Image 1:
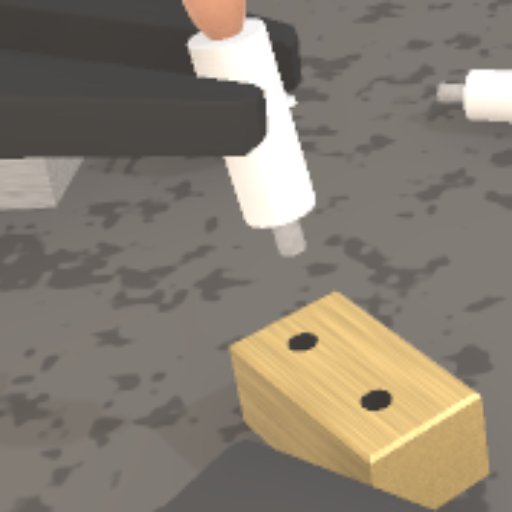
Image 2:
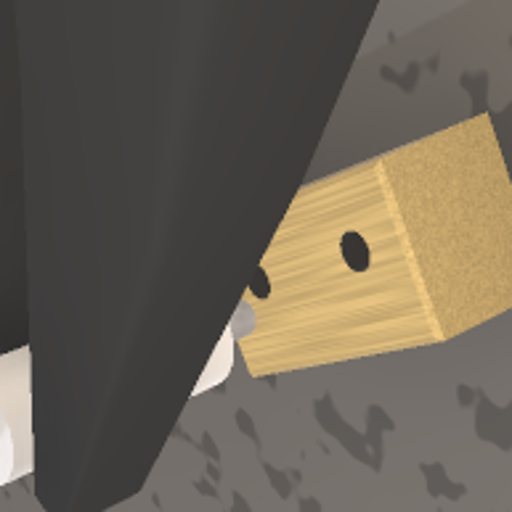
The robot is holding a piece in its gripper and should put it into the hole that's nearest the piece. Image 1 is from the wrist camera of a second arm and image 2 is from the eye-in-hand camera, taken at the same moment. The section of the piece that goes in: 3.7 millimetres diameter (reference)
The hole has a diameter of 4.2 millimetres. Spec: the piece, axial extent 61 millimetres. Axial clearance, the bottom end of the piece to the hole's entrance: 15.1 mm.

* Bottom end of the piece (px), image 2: (242, 316)
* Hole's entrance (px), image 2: (355, 251)
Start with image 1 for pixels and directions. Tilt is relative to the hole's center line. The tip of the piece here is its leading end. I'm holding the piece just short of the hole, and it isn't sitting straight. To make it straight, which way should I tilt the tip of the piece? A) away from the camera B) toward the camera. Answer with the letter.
A
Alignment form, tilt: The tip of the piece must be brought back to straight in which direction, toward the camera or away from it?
The tip must be brought back 8° away from the camera.
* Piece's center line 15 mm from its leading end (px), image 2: (127, 365)
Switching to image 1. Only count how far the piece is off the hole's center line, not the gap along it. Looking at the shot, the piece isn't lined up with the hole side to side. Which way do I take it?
Left
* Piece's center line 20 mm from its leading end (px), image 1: (252, 119)
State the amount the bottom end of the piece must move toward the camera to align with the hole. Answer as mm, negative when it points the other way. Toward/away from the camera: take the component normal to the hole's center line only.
+1
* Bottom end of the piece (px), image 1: (293, 250)
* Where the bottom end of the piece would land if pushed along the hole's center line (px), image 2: (361, 261)
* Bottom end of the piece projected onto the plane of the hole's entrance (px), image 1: (307, 337)
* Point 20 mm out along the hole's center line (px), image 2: (195, 325)
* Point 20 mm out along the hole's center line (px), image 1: (282, 224)
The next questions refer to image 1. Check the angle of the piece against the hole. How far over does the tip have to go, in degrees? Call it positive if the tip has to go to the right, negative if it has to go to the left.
-7°
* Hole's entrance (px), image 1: (302, 342)
